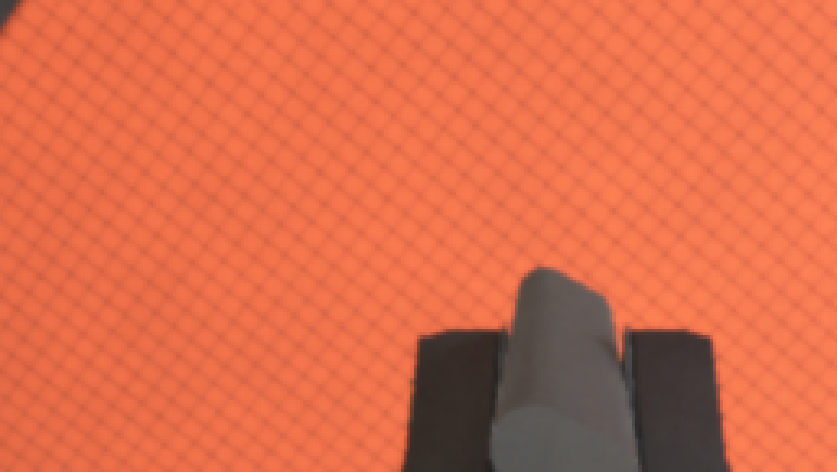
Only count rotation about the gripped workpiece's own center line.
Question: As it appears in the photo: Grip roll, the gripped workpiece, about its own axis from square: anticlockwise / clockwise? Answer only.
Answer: clockwise
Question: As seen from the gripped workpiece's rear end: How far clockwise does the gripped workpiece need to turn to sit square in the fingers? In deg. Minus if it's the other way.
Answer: -29.1
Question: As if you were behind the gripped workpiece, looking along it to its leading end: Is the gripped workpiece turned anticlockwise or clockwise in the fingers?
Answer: clockwise
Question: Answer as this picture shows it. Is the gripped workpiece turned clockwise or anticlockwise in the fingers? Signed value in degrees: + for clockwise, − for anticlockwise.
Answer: 29.1
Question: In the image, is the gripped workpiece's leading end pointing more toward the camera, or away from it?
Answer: away
